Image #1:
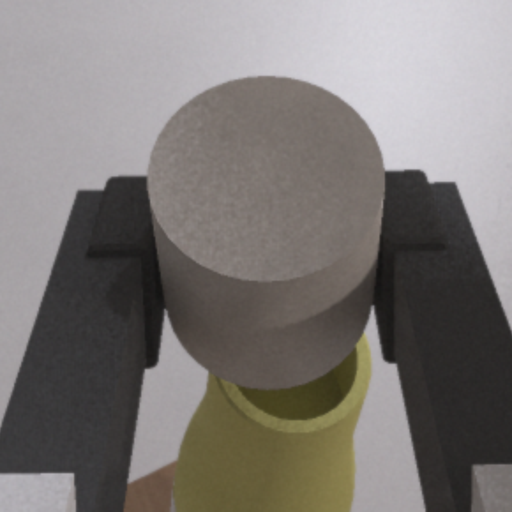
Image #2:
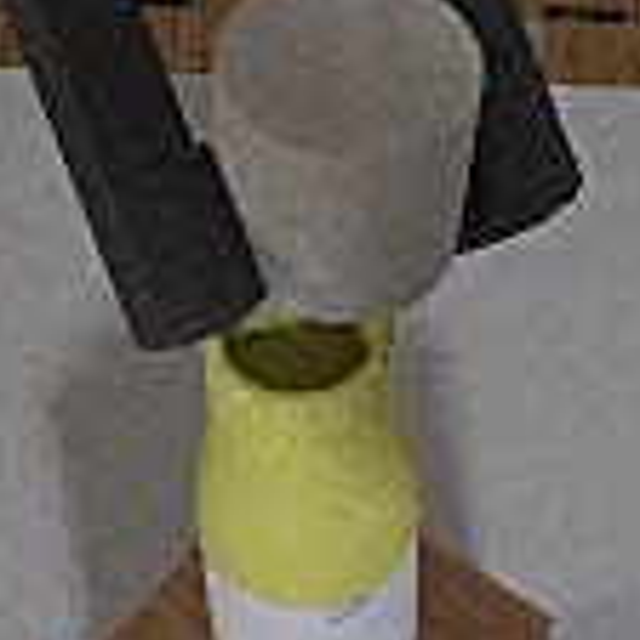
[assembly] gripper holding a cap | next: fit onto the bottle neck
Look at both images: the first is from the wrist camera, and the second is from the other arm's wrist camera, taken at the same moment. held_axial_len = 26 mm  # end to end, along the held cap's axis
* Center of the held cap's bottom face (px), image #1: [268, 283]
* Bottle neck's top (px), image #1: [292, 352]
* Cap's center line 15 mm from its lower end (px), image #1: [267, 222]
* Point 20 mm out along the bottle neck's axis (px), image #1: [309, 276]
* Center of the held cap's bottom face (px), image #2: [334, 228]
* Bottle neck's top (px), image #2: [297, 327]
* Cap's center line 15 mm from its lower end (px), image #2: [343, 137]
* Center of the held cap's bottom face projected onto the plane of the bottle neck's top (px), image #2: [337, 314]
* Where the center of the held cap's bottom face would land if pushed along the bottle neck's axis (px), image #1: [256, 349]
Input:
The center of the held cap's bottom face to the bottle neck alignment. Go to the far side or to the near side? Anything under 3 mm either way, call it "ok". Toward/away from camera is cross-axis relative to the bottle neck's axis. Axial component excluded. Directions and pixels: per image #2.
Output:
ok
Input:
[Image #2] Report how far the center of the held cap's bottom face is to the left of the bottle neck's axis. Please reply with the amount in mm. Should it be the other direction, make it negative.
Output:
-4.8
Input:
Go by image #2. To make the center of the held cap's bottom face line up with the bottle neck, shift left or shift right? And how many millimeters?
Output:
Left, 4.8 mm
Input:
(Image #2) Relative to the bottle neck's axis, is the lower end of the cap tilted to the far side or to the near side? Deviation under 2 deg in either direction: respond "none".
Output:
Near side
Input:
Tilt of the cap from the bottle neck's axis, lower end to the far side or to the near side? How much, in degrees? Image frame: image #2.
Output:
Near side, 4.9 deg
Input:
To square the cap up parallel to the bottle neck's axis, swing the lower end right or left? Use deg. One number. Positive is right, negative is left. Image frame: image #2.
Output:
4.9
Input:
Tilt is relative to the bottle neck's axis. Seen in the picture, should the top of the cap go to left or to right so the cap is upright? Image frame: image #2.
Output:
left
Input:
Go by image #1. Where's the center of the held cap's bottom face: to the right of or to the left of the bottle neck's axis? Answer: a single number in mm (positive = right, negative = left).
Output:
-5.1
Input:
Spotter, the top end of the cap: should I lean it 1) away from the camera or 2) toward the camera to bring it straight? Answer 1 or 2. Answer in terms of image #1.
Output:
1
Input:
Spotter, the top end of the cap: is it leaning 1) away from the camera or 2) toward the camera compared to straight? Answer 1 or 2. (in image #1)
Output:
2
